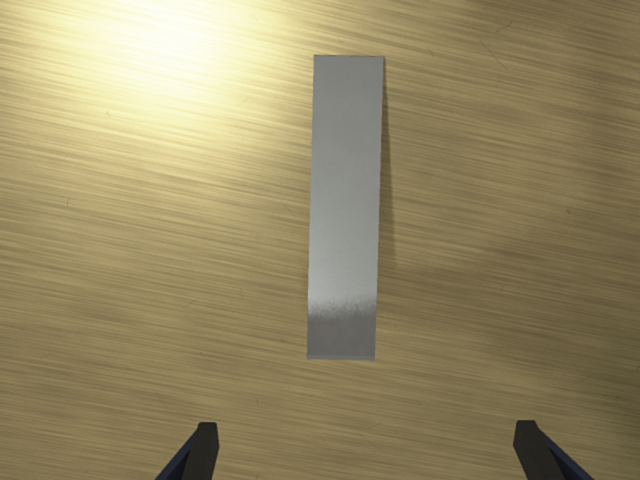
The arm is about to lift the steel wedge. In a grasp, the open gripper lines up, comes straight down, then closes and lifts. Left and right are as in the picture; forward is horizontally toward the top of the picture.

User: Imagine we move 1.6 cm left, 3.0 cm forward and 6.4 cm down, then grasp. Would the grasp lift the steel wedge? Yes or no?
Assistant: No
